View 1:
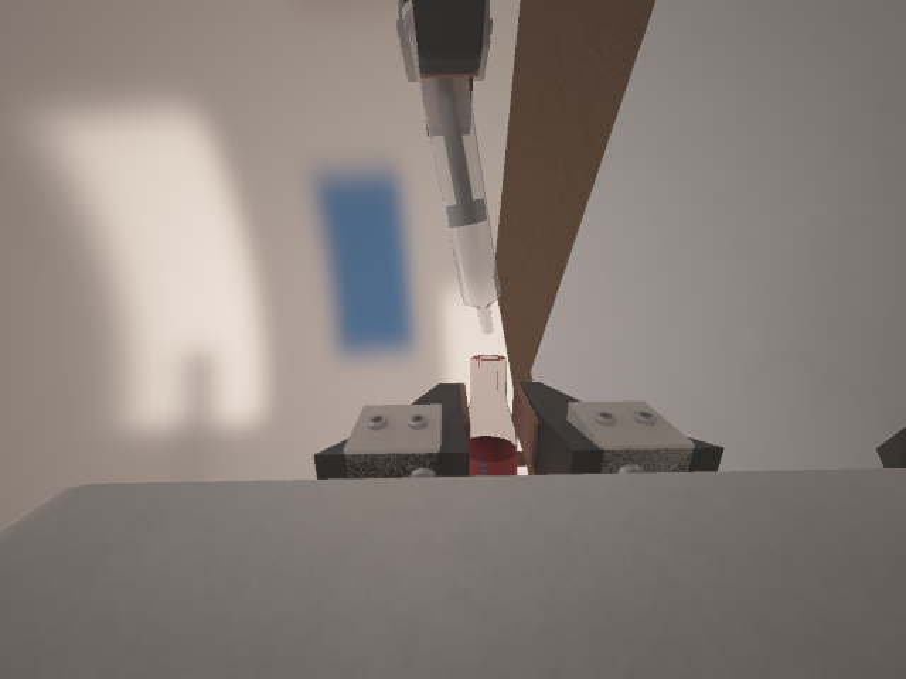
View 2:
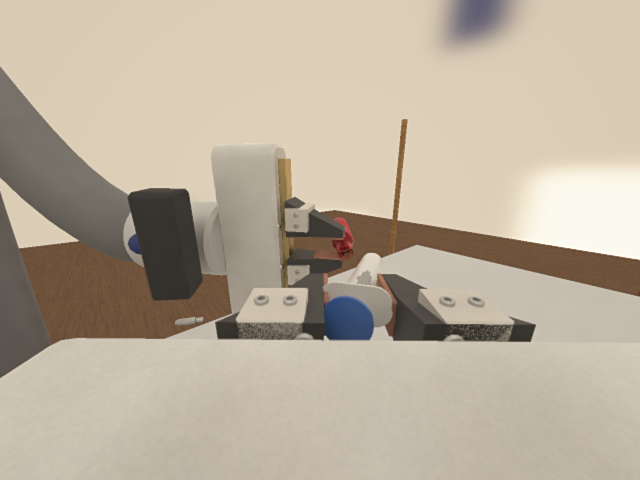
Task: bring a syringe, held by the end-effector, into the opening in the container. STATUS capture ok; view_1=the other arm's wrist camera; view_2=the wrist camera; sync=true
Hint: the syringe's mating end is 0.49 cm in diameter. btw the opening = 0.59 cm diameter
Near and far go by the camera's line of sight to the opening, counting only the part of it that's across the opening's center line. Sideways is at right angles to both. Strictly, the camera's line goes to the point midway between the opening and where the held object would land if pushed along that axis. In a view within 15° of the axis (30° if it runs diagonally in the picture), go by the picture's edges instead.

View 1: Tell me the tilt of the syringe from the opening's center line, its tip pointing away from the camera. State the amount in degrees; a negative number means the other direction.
+18
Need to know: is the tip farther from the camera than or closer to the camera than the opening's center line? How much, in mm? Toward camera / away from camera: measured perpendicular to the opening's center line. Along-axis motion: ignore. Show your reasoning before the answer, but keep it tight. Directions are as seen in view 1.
View 1: tip at (487, 332), opening at (488, 357)
View 2: tip at (373, 258), opening at (345, 253)
Let g be the gap along the axis, d the offset away from view 1's camera, and s the offset to the right in view 1
s ≈ -0.3 mm
In view 1 it looks 9.1 mm out along the axis: 0.98 g + 0.18 d = 9.1
In view 2 it looks 18.2 mm across the axis (right is positive): 0.92 d - 0.38 s = 18.2
Solving: g = 5.7 mm, d = 19.7 mm
Answer: 19.7 mm farther
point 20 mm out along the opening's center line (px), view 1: (489, 291)
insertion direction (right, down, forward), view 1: [0.01, 0.99, 0.13]
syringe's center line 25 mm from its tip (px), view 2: (370, 266)
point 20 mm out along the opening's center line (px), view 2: (348, 264)
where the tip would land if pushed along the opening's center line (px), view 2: (371, 255)
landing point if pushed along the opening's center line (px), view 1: (487, 347)
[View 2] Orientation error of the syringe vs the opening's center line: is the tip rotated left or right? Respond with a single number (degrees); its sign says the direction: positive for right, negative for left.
+11
